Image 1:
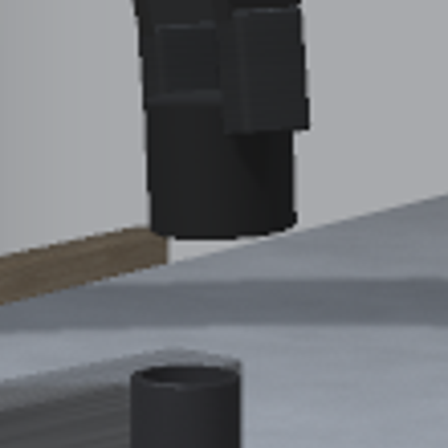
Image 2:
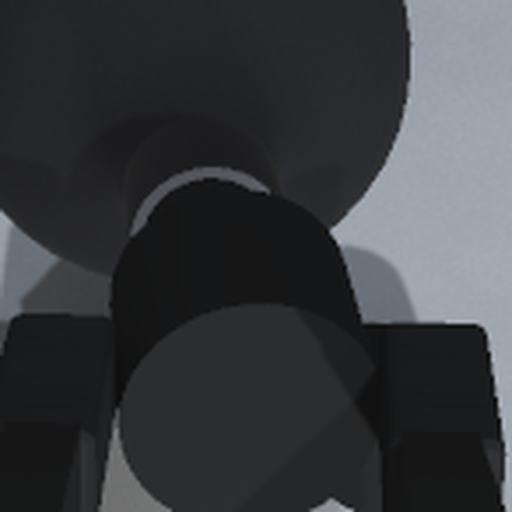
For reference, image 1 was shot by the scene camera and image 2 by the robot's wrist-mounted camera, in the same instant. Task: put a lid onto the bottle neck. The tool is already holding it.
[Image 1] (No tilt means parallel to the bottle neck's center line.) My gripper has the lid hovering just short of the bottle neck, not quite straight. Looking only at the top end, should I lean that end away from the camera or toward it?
Away from the camera.
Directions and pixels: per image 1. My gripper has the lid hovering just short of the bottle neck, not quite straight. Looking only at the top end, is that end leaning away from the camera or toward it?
Toward the camera.
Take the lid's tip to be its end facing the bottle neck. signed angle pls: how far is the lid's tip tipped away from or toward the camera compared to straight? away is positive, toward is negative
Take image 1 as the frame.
+2°
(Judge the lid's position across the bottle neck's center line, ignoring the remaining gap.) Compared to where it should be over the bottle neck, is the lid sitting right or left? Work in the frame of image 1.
right
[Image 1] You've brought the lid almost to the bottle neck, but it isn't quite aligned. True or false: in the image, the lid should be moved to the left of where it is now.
True
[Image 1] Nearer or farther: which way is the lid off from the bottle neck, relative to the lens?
Farther
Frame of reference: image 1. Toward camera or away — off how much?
2 mm away from the camera.
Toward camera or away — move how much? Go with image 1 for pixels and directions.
2 mm toward the camera.
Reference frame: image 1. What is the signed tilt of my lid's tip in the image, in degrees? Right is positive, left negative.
3°
